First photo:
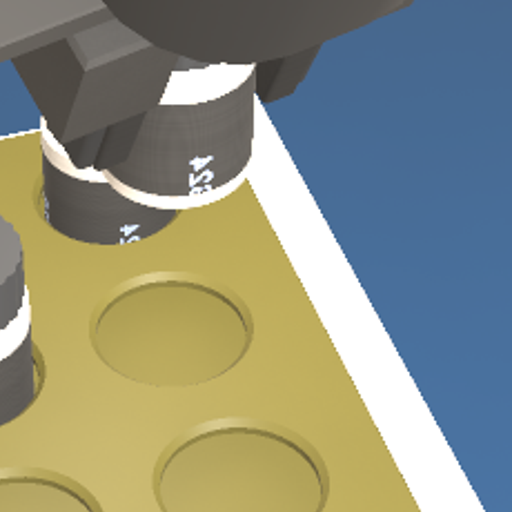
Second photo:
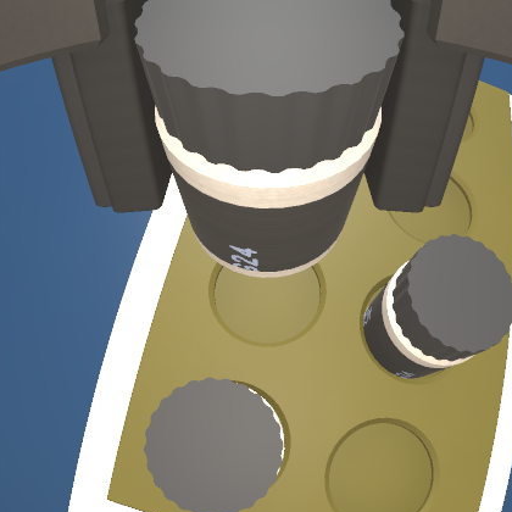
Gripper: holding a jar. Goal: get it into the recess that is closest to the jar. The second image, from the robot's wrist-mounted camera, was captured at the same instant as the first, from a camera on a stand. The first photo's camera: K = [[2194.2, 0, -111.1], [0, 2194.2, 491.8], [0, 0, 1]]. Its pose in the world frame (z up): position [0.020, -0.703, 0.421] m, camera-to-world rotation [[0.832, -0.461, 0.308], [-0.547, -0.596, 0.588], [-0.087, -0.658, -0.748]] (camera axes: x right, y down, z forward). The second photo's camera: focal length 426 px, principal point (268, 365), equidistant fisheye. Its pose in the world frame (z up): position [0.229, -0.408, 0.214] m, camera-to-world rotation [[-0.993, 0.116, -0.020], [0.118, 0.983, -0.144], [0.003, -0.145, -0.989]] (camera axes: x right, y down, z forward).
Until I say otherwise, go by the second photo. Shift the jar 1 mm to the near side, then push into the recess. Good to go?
Yes. It's already straight, so go ahead.
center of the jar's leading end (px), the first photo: (175, 166)
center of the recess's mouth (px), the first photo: (170, 327)
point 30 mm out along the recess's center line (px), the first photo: (172, 218)
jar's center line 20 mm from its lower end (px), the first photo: (176, 83)
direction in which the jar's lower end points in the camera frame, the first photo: [0.09, 0.66, 0.75]
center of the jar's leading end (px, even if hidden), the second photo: (267, 210)
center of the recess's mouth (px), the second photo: (267, 288)
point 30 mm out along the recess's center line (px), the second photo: (267, 245)
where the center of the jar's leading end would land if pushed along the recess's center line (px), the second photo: (267, 285)
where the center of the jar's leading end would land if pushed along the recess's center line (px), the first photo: (173, 330)
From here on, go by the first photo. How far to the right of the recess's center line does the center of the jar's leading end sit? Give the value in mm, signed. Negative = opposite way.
1
